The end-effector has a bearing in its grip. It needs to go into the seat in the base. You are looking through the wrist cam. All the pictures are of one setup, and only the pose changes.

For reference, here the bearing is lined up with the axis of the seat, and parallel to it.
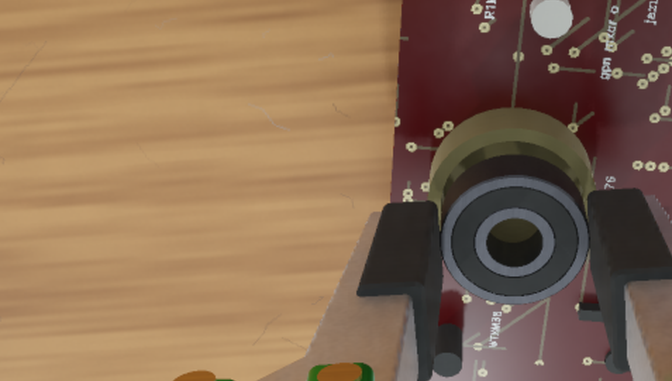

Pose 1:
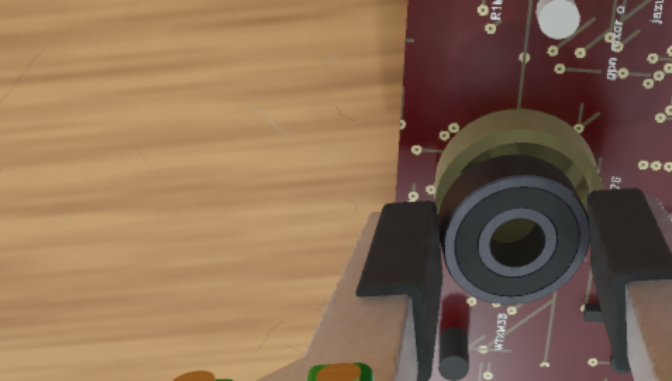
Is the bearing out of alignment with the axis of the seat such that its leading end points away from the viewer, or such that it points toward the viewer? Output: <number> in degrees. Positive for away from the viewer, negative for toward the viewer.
-1
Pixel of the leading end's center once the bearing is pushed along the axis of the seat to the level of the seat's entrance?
(507, 207)

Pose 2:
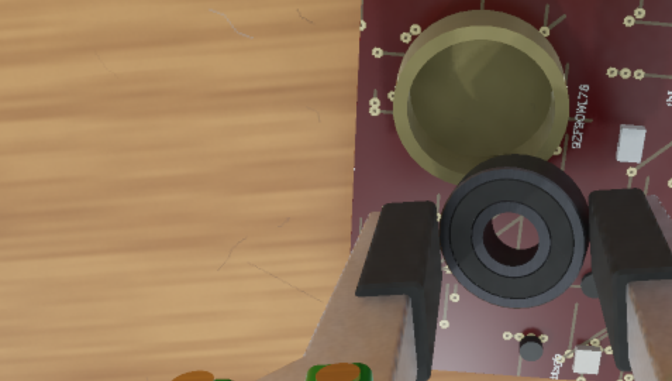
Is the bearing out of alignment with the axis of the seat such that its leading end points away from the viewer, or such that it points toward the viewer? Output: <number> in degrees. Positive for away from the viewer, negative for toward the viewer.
10
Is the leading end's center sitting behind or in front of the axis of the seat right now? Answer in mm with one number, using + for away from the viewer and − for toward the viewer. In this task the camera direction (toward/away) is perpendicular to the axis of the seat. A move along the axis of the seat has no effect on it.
18.3
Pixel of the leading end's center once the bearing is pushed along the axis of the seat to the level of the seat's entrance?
(518, 207)

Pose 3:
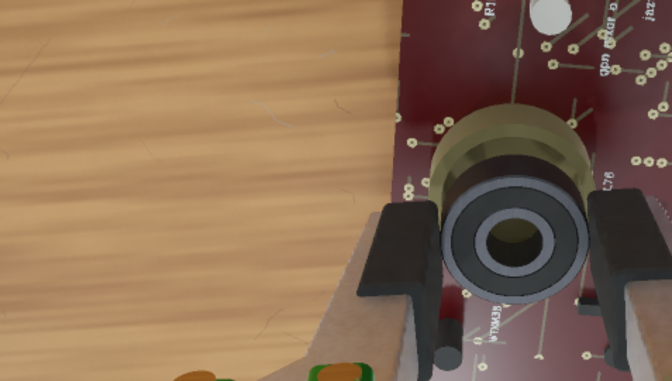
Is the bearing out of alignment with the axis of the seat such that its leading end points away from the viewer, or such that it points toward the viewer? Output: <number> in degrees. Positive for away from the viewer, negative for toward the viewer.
0
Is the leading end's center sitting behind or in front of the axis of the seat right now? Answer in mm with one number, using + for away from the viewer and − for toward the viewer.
-0.1
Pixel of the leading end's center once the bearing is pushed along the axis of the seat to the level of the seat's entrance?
(511, 200)

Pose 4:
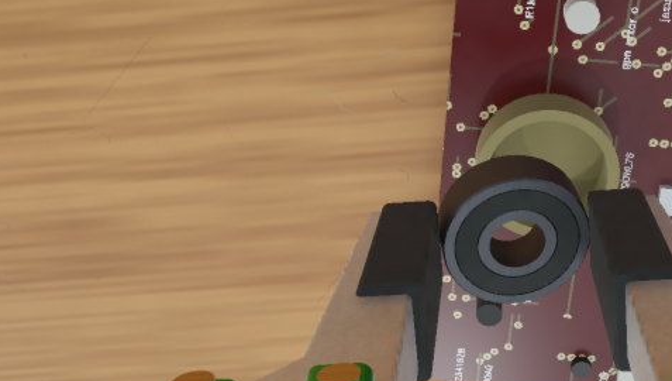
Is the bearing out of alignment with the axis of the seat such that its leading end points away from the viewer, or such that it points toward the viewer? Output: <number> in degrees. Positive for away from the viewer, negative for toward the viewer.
-5
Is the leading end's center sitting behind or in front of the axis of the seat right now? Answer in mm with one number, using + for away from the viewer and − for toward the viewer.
-10.2
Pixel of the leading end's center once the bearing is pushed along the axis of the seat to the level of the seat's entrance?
(504, 133)

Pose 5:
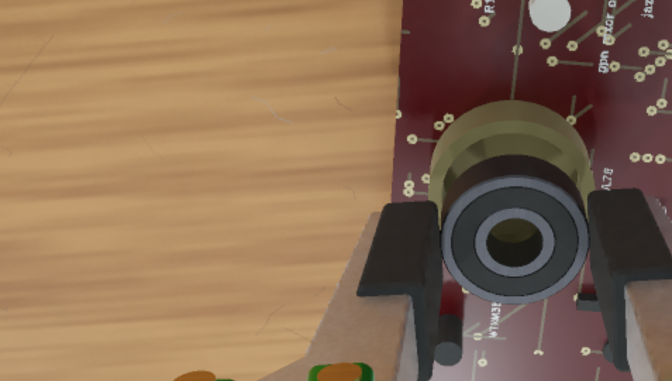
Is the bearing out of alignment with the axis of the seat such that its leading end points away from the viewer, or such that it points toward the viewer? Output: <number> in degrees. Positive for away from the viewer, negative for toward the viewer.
0
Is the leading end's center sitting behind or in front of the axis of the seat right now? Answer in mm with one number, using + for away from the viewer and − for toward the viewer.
0.0
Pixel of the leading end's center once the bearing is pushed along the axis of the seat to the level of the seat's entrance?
(511, 196)

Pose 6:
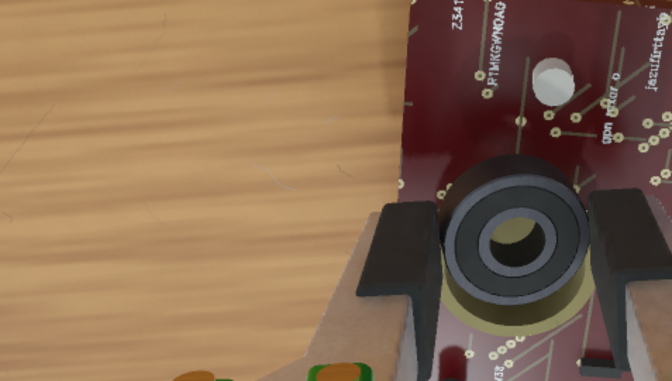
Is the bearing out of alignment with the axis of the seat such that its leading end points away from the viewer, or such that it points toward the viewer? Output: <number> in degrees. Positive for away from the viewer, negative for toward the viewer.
0
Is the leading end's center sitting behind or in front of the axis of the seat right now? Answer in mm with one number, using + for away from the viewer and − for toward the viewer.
-10.7
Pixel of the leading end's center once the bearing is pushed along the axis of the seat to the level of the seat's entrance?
(508, 213)

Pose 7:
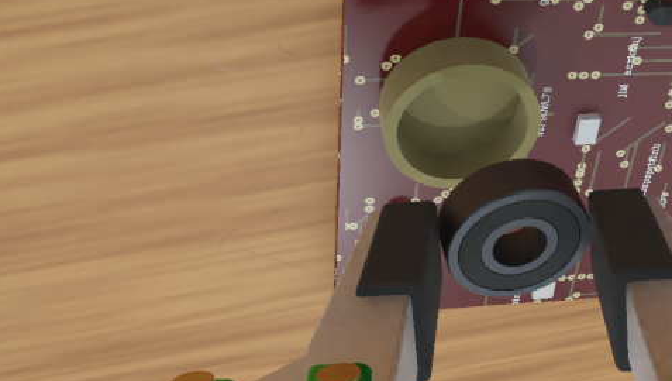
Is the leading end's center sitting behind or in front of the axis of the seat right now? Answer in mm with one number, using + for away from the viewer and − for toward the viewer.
1.6
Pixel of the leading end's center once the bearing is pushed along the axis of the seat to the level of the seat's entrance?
(483, 130)
